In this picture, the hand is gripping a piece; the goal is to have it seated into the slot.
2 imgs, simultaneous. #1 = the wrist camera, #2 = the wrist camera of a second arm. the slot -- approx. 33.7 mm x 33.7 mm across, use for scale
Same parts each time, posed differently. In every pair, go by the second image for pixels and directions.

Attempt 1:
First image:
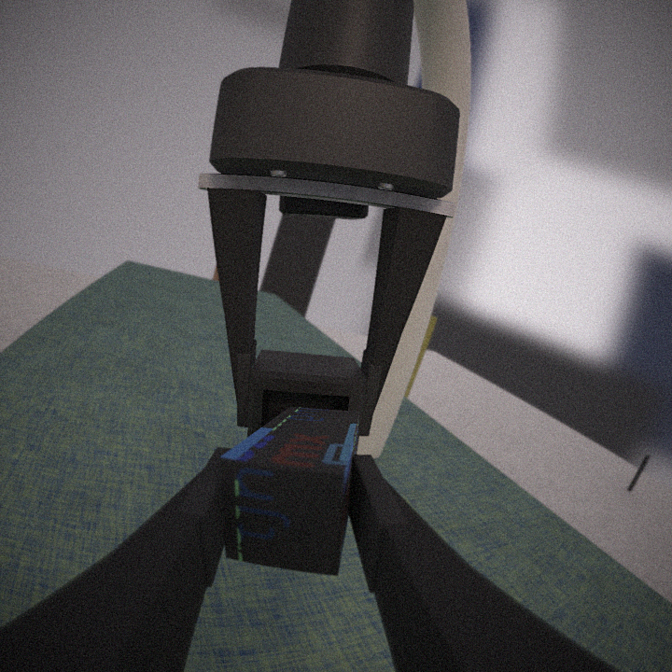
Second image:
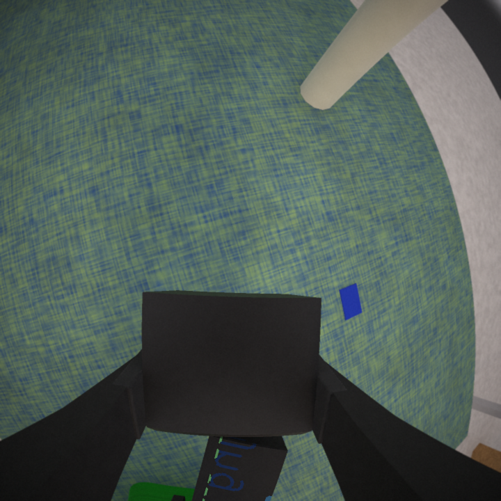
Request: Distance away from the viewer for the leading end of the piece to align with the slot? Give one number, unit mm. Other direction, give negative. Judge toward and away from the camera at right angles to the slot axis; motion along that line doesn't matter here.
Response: 0.9
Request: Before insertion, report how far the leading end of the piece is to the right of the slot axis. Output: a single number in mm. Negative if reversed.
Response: 7.4
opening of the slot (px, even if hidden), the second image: (228, 405)
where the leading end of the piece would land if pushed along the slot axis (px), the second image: (249, 407)
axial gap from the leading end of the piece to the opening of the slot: 9.8 mm

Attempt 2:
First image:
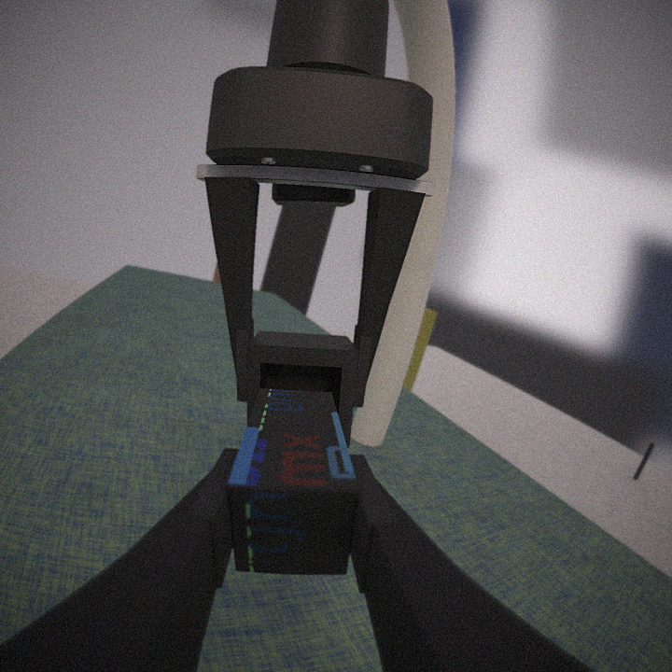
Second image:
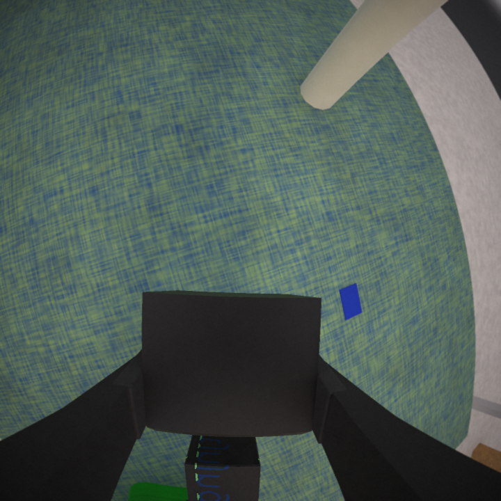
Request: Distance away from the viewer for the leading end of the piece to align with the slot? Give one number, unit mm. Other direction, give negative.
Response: -0.7
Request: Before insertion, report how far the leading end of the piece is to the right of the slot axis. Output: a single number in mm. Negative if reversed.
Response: -1.7
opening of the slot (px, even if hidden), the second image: (228, 405)
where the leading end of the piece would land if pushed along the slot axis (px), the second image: (223, 404)
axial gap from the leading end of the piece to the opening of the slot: 18.9 mm

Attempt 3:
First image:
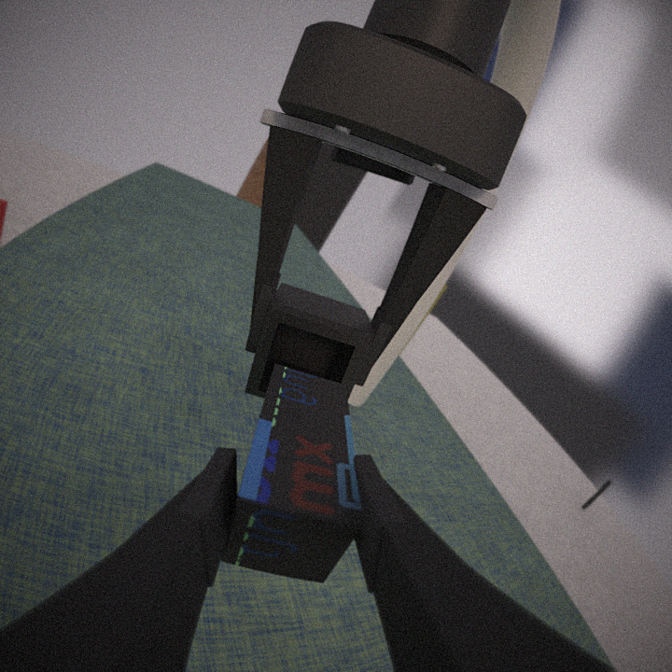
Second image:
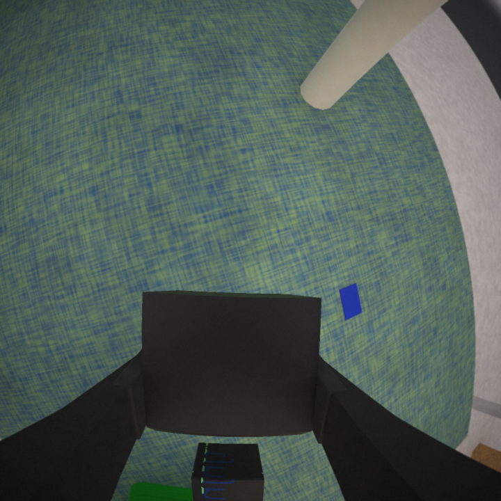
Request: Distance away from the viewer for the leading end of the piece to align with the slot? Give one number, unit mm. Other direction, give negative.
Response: -1.4
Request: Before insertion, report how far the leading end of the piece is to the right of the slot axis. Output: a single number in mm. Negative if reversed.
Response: 0.0
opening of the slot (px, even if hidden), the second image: (228, 405)
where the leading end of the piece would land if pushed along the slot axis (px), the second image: (228, 404)
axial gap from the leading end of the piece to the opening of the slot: 26.7 mm

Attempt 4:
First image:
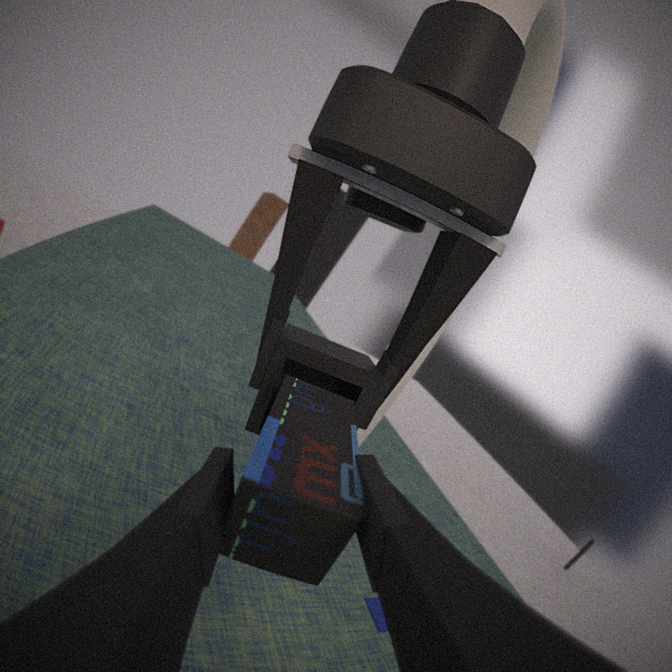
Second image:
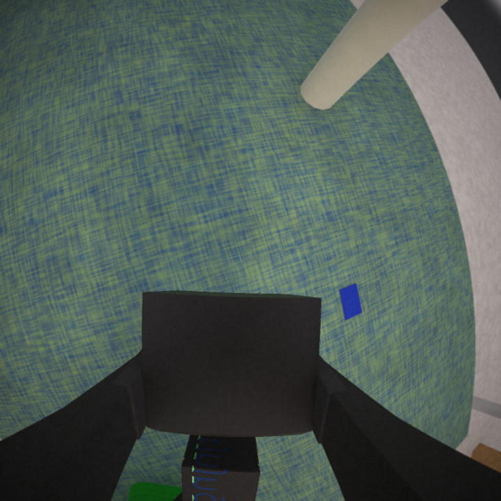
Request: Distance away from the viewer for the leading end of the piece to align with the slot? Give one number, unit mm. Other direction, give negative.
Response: 2.9
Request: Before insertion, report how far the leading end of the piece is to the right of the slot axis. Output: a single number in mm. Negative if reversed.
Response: -2.1
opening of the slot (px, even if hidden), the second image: (228, 405)
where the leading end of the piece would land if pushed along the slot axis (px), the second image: (222, 408)
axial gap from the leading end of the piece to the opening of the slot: 17.2 mm

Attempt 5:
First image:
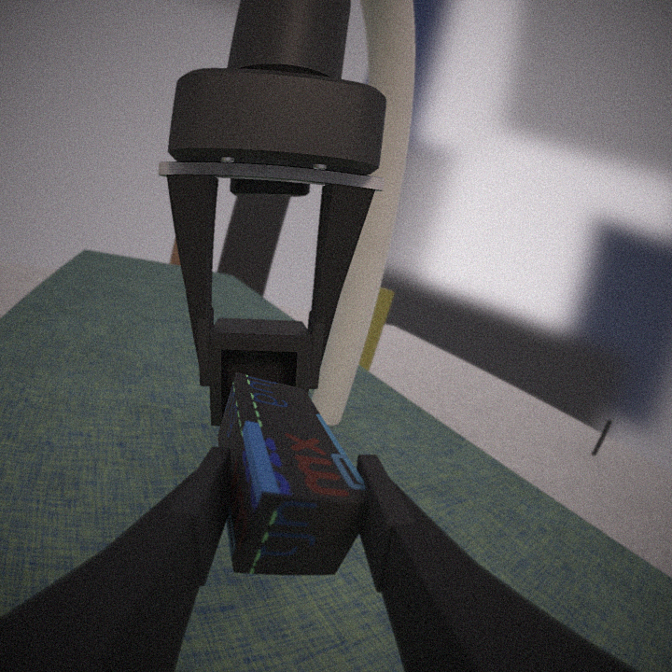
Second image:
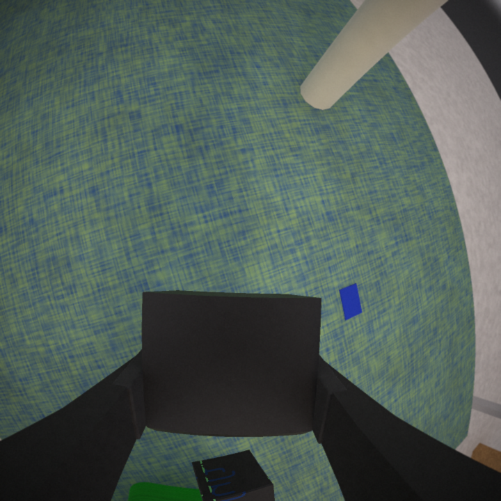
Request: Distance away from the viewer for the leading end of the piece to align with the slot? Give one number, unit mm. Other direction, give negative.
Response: 2.0
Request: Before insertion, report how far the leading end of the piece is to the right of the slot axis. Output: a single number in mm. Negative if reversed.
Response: 0.6
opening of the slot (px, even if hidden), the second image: (228, 405)
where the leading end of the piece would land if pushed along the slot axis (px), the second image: (229, 408)
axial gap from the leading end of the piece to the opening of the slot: 31.6 mm

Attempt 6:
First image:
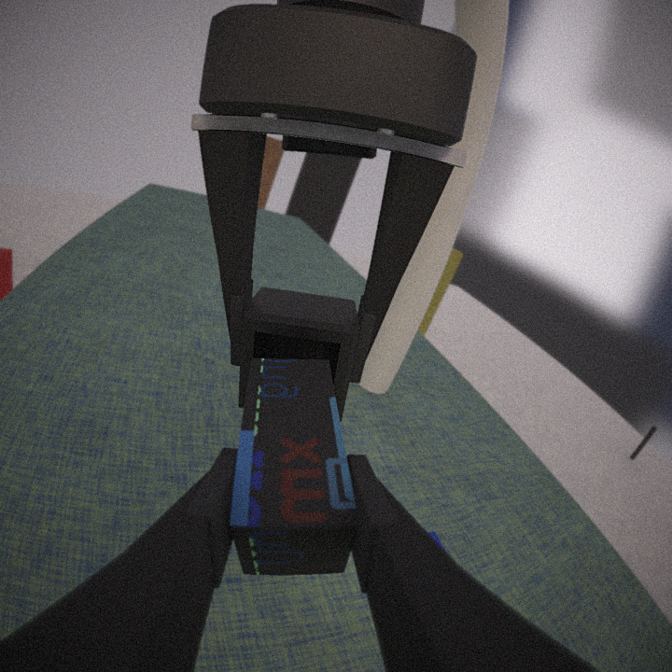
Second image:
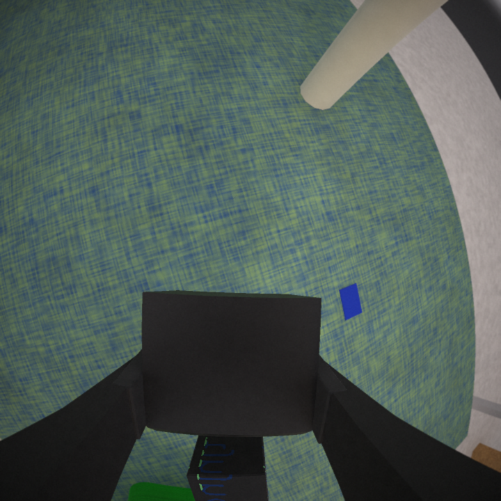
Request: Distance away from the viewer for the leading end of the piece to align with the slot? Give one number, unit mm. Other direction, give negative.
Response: 4.5
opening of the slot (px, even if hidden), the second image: (228, 405)
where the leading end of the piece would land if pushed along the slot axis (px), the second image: (228, 411)
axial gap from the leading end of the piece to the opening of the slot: 18.1 mm
